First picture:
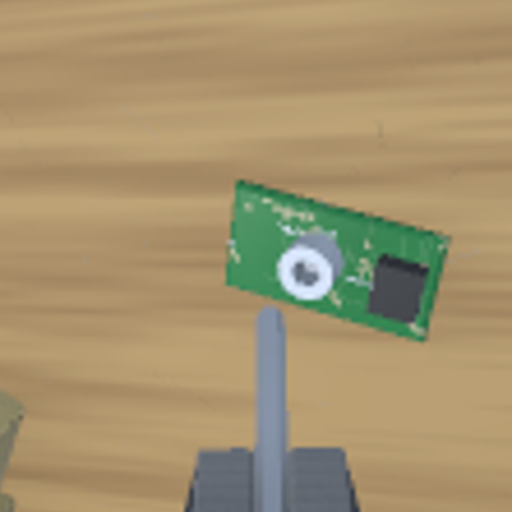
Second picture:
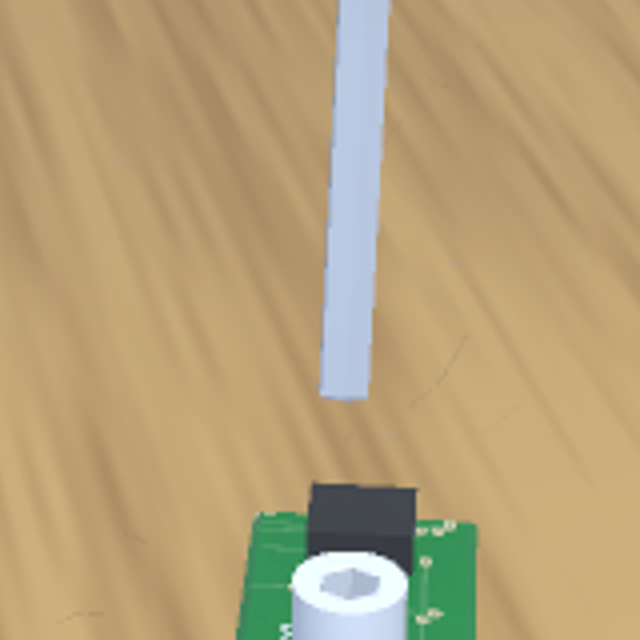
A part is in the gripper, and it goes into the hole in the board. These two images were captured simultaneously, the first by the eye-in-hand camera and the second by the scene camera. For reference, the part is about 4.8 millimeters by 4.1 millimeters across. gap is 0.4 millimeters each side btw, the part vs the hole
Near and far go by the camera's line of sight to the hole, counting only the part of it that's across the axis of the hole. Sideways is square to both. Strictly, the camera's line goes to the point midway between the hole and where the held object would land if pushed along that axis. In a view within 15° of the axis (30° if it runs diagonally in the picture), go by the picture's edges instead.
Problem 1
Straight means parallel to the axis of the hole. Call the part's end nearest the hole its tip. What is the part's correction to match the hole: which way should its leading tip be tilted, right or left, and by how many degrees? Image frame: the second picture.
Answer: Right, 2 degrees
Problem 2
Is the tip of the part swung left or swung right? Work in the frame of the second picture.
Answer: It's swung left.
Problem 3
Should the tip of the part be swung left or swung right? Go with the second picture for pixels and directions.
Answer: It should be swung right.
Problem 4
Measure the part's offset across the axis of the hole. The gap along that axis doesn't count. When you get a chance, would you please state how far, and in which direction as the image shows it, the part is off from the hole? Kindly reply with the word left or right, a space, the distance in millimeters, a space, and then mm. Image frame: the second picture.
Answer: left 1 mm
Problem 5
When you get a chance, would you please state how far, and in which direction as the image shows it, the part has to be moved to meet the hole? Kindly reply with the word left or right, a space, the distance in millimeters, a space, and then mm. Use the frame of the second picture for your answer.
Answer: right 1 mm
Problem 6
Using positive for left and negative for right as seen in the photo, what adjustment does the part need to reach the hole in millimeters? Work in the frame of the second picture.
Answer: -1 mm
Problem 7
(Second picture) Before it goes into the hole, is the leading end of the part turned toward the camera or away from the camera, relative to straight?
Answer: toward
